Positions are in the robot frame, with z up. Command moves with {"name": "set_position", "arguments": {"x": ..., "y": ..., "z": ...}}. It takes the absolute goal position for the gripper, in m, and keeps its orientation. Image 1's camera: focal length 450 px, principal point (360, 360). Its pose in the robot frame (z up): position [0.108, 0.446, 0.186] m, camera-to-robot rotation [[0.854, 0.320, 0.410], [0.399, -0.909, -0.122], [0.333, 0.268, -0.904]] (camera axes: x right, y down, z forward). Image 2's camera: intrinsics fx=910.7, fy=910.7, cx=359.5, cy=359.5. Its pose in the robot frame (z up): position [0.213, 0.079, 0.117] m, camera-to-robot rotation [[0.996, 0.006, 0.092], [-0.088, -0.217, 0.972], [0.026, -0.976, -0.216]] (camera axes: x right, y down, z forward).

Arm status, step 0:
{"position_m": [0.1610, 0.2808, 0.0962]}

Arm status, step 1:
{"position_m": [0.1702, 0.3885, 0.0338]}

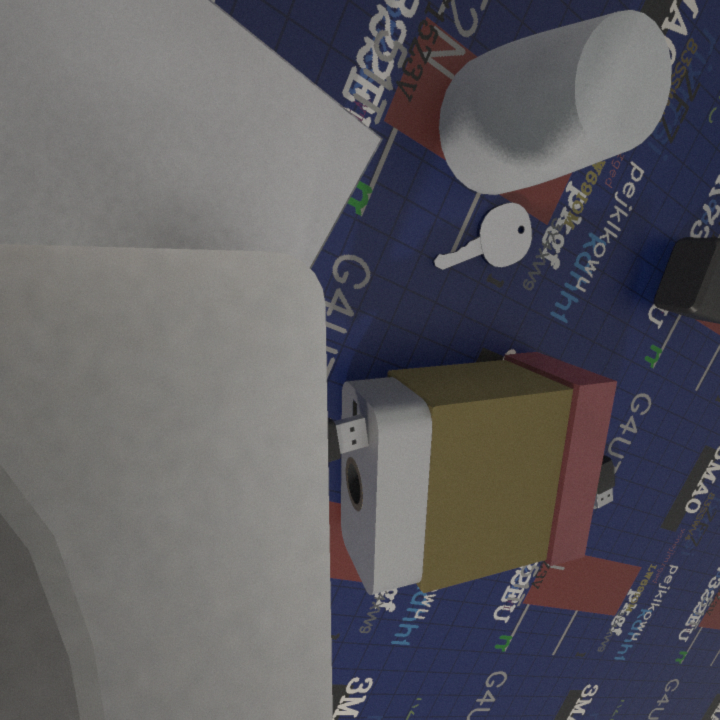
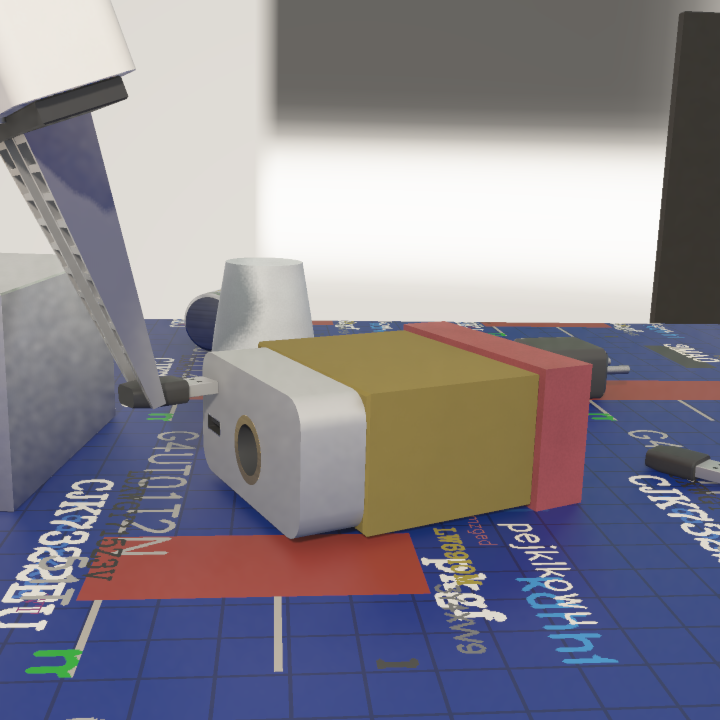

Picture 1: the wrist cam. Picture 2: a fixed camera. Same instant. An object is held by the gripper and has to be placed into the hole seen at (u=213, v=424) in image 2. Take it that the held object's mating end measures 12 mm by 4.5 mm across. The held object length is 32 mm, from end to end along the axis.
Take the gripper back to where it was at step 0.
{"name": "set_position", "arguments": {"x": 0.1610, "y": 0.2808, "z": 0.0962}}
